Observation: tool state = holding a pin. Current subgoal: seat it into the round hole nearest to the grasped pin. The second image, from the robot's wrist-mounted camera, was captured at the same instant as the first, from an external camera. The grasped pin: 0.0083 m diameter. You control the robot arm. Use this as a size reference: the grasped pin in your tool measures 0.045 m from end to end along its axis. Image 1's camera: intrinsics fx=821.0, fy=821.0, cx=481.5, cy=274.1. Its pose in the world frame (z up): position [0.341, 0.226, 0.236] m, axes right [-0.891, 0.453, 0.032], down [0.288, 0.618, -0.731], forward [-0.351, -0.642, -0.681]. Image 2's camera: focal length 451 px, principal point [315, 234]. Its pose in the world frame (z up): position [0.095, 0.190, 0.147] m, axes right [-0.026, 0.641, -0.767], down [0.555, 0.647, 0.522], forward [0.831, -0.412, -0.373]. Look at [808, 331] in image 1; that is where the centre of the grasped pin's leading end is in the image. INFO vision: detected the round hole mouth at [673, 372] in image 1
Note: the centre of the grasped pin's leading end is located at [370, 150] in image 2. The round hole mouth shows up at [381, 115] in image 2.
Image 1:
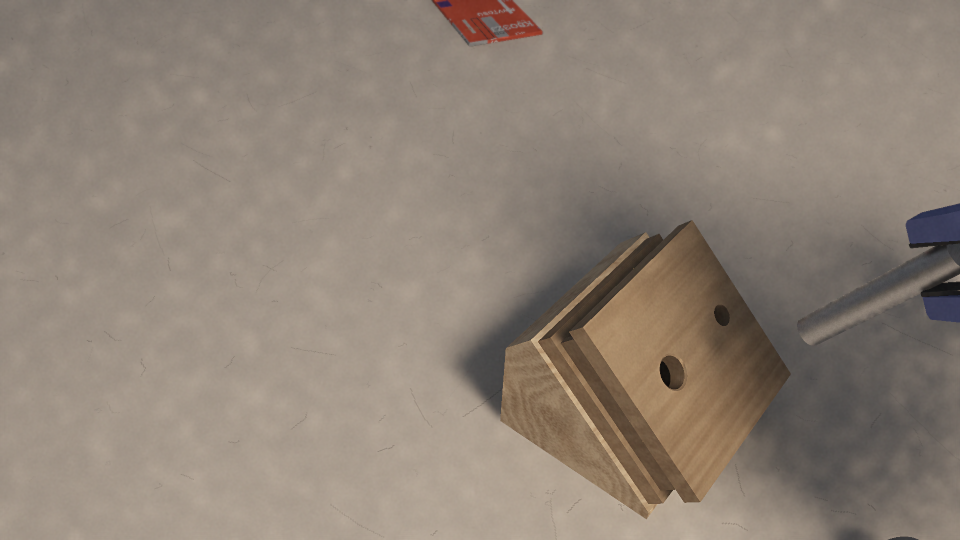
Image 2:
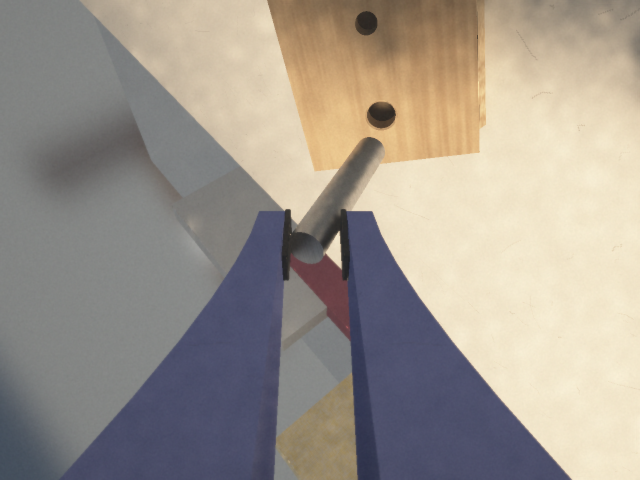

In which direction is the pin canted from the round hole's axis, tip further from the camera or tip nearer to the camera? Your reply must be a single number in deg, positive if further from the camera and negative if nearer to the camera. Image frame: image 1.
2
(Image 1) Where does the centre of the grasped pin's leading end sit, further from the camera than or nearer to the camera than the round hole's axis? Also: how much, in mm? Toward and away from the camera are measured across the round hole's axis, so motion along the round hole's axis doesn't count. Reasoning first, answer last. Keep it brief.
Image 1: tip at [808, 331], round hole at [673, 372]
Image 2: tip at [370, 150], round hole at [381, 115]
Let g be the gap along the axis, d the offset away from image 1's camera, and s the offset downward in image 1
s ≈ -2.8 mm
In image 1 it looks 37.6 mm out along the axis: 0.73 g + 0.69 d + 0.01 s = 37.6
In image 2 it looks 9.7 mm out along the axis: 0.43 g - 0.89 d + 0.15 s = 9.7
Solving: g = 42.8 mm, d = 9.3 mm
Answer: Further, 9.3 mm
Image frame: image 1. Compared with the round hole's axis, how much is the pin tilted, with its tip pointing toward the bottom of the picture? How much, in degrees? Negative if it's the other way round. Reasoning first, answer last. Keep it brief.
Tip at [808, 331]
30 mm back along its center line: [902, 283]
If it were straight, that would be at [914, 307]
The difference has a component of 26.5 px toward the top of the picture
At about 4.16 px/mm, that's 26.5 / 4.16 = 6.4 mm
Its tail end leans asin(6.4 / 30) = 12° that way, so its tip points toward the bottom of the picture
Answer: 12
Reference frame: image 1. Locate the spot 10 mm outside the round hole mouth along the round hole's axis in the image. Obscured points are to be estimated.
[697, 366]
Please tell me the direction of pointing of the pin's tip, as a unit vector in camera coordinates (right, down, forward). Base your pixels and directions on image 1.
[-0.46, 0.45, 0.77]
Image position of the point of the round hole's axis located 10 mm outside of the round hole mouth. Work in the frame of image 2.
[379, 128]
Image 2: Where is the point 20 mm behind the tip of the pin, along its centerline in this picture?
[346, 186]
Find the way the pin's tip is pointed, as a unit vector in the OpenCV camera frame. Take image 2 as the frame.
[0.39, -0.58, 0.72]
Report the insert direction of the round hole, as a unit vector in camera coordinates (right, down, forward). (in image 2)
[0.18, -0.63, 0.75]
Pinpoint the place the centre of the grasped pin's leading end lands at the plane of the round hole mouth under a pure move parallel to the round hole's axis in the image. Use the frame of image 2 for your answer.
[381, 90]
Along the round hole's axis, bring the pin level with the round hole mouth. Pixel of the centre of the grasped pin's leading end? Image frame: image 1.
[691, 358]
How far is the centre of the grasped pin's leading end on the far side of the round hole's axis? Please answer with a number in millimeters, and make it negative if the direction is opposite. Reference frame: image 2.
-9.6
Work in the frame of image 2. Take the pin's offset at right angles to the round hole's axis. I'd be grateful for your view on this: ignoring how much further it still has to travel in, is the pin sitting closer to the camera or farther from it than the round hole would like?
closer
